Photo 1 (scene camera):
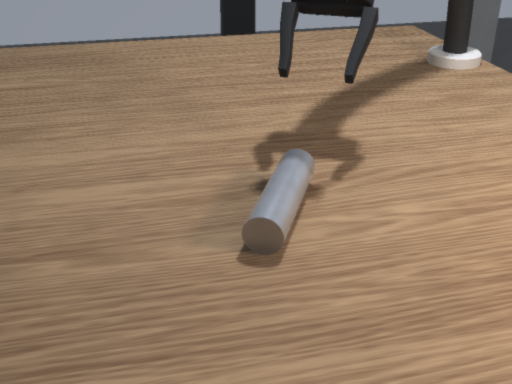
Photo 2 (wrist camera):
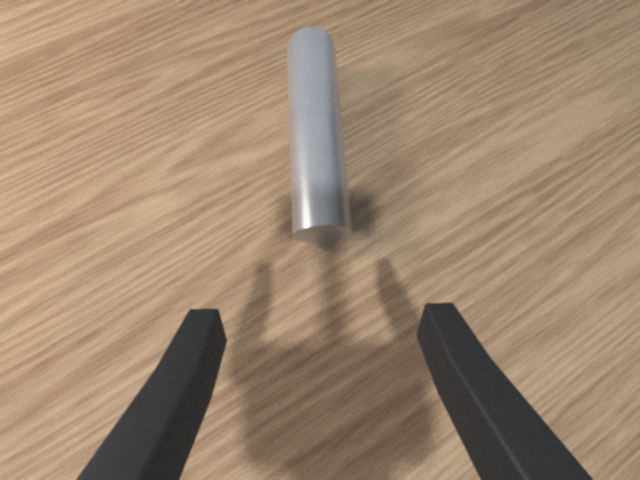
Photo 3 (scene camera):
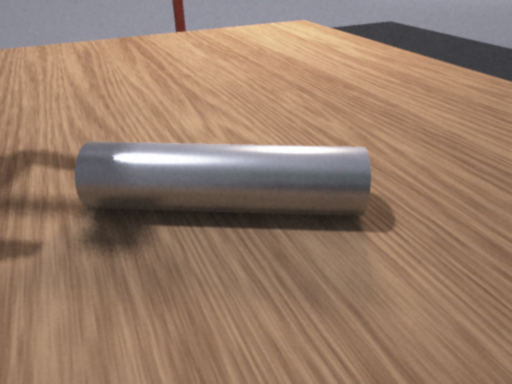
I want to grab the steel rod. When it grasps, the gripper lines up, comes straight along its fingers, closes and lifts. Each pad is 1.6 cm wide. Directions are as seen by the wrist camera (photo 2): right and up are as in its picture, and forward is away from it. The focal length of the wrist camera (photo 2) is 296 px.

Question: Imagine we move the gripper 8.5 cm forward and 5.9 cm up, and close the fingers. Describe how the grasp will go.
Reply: It slips out of the fingers as they lift.
